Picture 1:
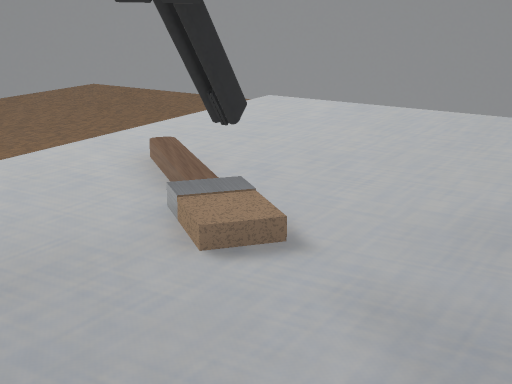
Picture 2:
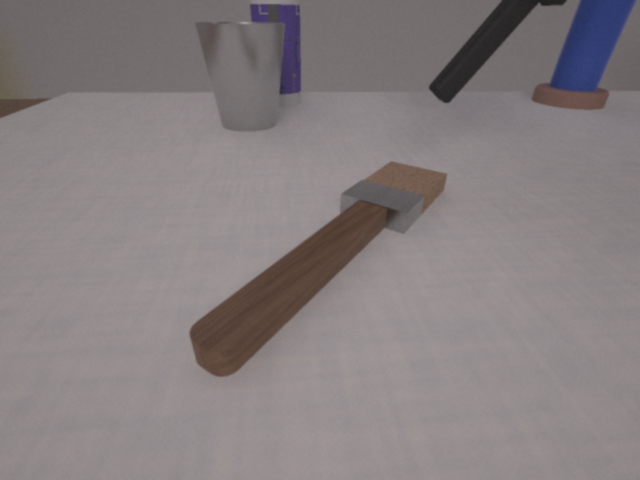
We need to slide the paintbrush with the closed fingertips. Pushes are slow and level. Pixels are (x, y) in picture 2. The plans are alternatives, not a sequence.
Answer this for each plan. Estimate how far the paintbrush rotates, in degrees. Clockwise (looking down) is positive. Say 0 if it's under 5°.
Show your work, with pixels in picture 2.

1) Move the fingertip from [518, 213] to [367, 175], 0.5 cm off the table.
Center of mass: [365, 218]
Looking along the push, its line passes 6.0 cm right of the center of mass.
Pushing on the right turns it counterclockwise.
Answer: -28

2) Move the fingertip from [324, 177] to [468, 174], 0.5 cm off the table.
Center of mass: [365, 218]
Looking along the push, its line passes 6.2 cm left of the center of mass.
Pushing on the left turns it clockwise.
Answer: 15

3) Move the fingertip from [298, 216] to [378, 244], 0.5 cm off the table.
Center of mass: [365, 218]
Looking along the push, its line passes 1.9 cm right of the center of mass.
Pushing on the right turns it counterclockwise.
Answer: -26
